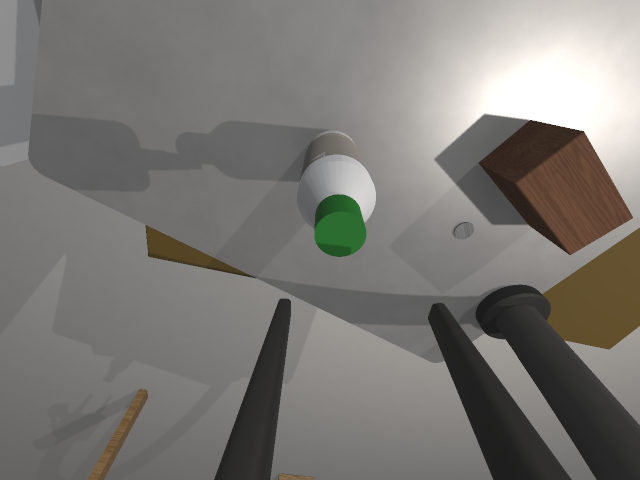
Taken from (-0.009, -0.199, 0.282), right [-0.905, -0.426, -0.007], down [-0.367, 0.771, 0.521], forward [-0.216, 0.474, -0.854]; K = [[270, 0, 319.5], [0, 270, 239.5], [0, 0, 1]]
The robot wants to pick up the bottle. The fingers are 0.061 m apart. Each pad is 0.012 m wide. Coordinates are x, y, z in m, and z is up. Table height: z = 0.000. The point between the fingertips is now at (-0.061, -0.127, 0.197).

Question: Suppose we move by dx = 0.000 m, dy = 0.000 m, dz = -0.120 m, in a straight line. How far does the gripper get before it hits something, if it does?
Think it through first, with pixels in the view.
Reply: Path of the gripper's tip: (360, 309) to (342, 200)
Height above the table: 0.197 m to 0.077 m
After 0.084 m, a finger hits the bottle at (302, 214).
Answer: About 0.084 m

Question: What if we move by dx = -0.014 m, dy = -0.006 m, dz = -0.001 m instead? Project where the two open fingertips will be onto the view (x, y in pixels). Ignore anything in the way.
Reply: (325, 306) and (462, 310)

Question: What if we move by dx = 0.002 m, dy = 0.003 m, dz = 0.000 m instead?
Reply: (283, 310) and (421, 314)

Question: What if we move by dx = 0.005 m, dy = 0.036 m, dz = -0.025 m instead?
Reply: (263, 314) and (369, 317)

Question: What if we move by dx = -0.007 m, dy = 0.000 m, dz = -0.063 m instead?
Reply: (310, 238) and (404, 241)
